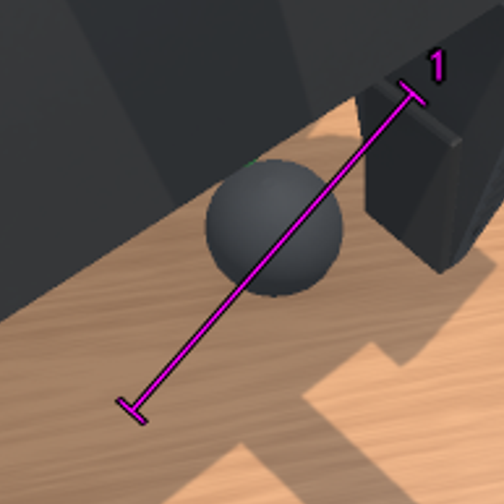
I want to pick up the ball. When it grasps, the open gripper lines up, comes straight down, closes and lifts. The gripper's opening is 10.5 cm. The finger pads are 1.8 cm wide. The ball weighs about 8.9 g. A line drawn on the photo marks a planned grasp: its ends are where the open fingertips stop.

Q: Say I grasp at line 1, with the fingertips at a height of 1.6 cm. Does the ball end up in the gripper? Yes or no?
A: Yes
